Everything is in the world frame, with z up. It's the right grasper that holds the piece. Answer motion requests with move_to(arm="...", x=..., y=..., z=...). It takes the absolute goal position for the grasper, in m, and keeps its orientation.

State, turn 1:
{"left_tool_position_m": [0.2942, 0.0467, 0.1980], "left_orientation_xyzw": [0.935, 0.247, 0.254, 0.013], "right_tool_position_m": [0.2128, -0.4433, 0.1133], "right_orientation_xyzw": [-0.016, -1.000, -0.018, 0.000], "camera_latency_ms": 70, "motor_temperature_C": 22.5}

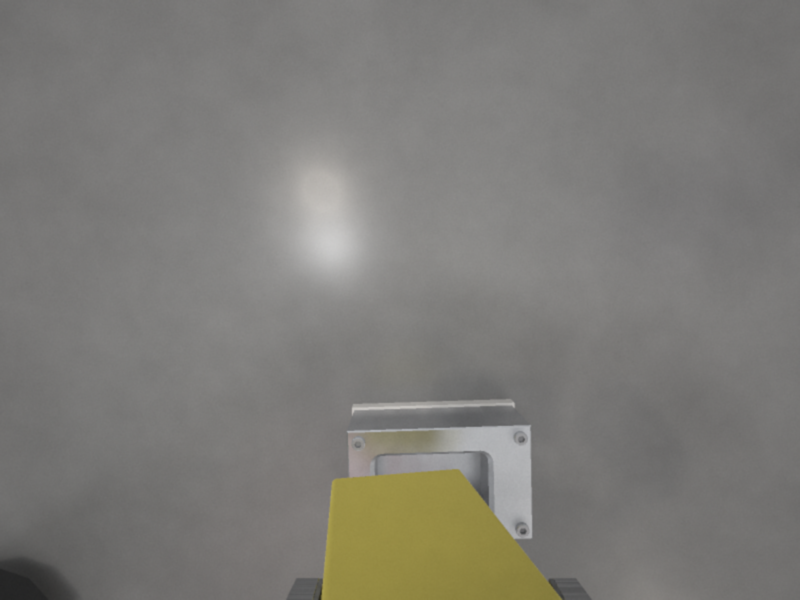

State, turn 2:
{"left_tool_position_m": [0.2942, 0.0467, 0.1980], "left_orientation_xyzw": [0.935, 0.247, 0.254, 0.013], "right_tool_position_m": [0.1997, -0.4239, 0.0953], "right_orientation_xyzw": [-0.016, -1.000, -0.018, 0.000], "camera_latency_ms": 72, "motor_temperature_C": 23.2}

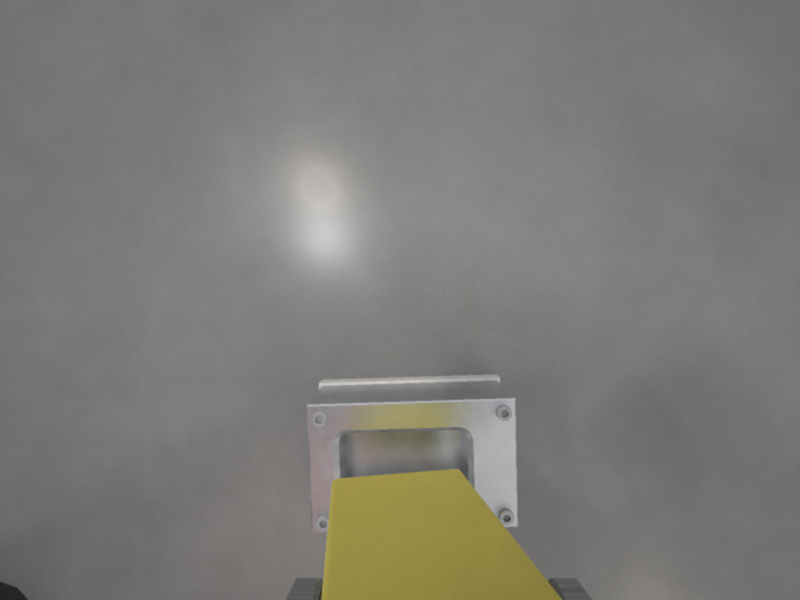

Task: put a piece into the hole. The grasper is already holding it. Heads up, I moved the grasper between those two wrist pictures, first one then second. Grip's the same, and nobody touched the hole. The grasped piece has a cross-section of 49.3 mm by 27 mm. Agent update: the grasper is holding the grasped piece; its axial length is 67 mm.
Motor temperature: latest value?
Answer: 23.2 C

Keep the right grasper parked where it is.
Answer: move_to(arm="right", x=0.1997, y=-0.4239, z=0.0953)
